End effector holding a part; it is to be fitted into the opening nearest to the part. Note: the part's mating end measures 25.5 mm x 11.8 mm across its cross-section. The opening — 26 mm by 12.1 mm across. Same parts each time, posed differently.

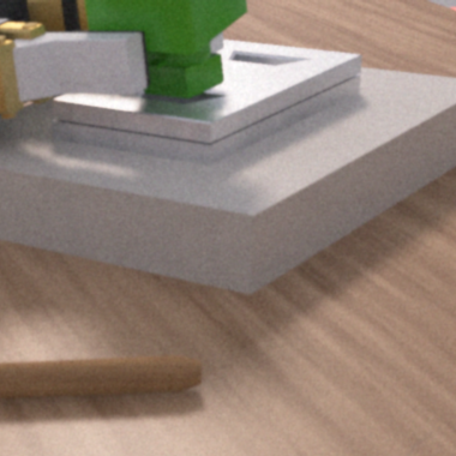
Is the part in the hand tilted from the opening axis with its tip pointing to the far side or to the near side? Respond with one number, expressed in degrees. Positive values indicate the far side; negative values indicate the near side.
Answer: +9.8
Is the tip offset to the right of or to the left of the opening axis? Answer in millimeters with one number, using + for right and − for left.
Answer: +1
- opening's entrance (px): (172, 95)
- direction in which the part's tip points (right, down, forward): [0.19, 0.80, 0.57]

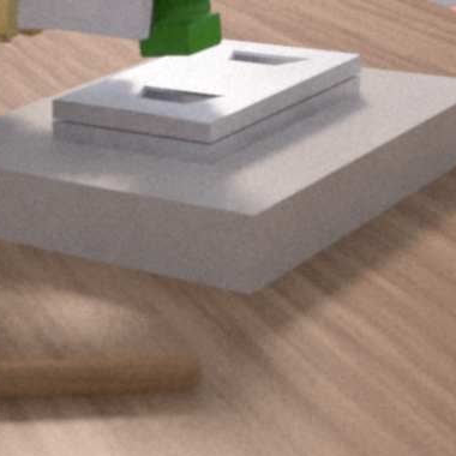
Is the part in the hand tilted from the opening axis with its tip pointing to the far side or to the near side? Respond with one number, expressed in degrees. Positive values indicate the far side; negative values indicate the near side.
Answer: +2.3
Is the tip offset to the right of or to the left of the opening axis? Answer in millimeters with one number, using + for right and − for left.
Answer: 0
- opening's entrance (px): (172, 95)
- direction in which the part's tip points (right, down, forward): [0.16, 0.87, 0.47]

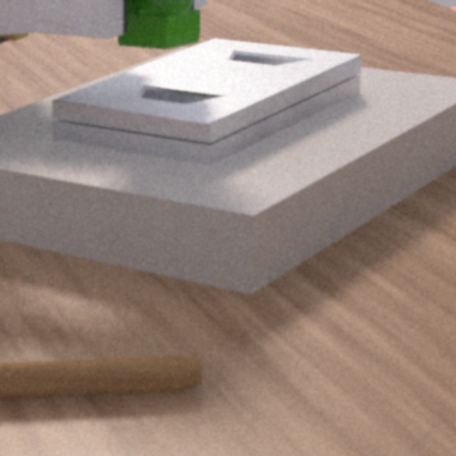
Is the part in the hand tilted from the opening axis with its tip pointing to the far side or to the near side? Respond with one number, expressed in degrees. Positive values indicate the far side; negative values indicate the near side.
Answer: 0.0
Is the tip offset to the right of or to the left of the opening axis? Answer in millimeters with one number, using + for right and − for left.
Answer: -6
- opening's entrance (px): (172, 95)
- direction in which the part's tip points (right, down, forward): [0.05, 0.89, 0.45]

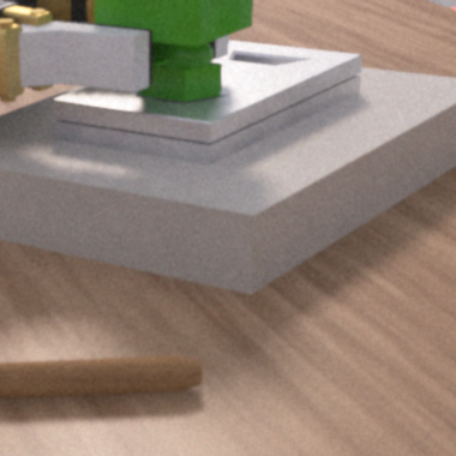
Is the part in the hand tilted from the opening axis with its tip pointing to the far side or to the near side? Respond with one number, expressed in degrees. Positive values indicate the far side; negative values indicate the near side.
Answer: 0.0
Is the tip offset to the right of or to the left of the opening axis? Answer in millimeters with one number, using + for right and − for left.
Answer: 0
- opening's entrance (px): (172, 95)
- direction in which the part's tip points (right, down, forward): [0.05, 0.89, 0.45]

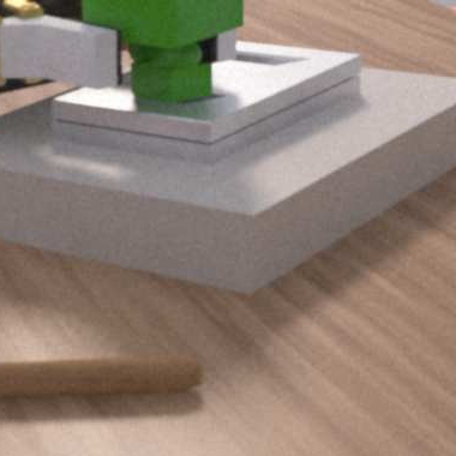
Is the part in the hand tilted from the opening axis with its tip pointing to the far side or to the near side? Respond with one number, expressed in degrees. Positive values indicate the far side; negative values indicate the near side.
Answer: +0.9
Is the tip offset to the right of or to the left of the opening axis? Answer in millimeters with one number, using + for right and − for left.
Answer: -2
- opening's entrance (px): (172, 95)
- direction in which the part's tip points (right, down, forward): [0.08, 0.88, 0.46]

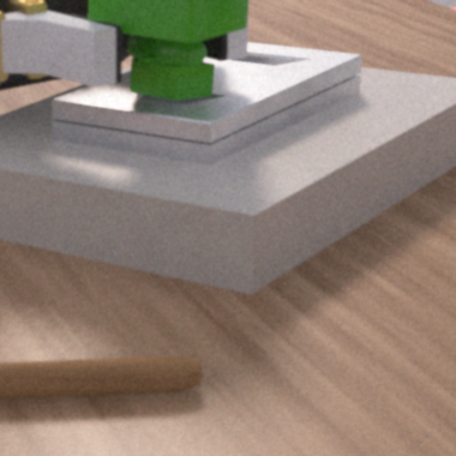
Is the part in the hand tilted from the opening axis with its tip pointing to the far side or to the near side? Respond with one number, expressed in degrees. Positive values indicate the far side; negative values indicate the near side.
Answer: -1.5
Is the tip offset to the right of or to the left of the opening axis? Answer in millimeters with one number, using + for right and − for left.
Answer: -3
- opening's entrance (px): (172, 95)
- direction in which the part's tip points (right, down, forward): [-0.01, 0.90, 0.43]

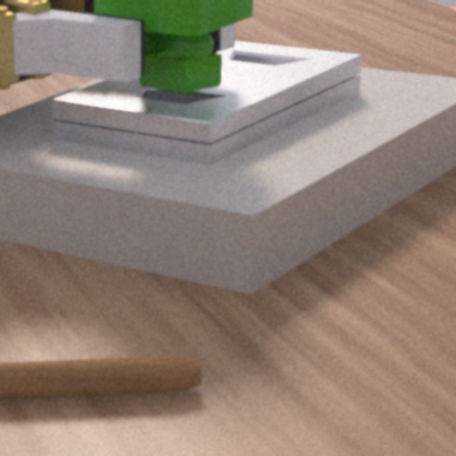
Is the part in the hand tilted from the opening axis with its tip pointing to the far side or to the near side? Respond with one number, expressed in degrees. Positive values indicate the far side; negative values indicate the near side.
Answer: -0.1
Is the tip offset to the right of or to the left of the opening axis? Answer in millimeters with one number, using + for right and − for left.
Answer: 0
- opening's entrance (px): (172, 95)
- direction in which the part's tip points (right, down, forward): [0.05, 0.89, 0.45]
